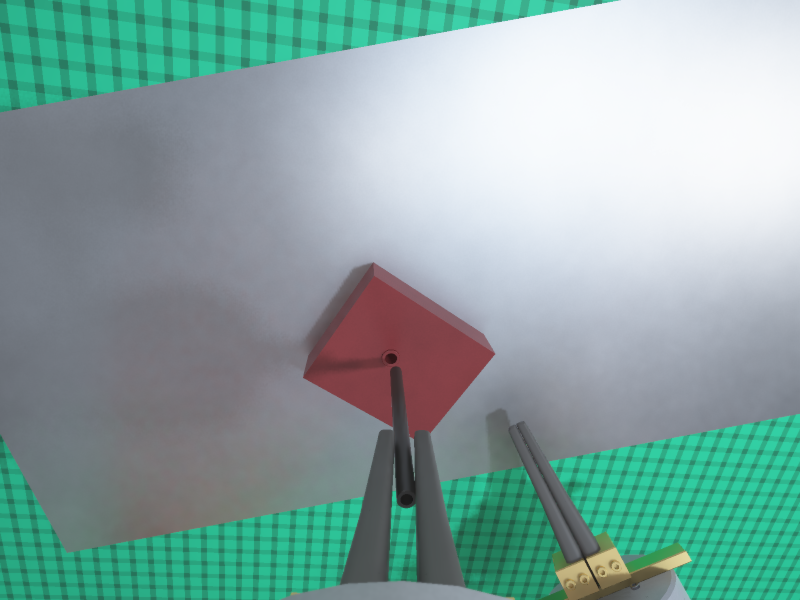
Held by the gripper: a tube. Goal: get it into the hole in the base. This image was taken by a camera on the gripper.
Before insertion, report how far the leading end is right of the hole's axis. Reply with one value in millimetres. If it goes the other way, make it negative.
1.8
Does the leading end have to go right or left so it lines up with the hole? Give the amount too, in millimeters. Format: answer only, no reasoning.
Left, 1.8 mm
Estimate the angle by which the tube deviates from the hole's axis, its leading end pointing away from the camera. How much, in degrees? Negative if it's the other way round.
8
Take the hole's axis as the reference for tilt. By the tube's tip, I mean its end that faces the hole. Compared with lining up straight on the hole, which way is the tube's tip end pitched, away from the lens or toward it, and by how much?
Away from the lens, 8°
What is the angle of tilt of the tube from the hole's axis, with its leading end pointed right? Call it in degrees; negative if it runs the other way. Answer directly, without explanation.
1
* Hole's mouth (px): [391, 359]
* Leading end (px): [395, 371]
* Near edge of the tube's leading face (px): [395, 366]
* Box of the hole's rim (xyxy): [384, 353, 397, 364]
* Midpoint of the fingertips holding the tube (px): [404, 437]
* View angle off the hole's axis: 27°
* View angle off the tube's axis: 21°
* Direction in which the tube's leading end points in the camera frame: [-0.04, -0.21, 0.98]
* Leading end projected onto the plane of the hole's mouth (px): [394, 359]
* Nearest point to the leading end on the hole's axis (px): [392, 371]
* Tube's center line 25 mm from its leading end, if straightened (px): [399, 397]
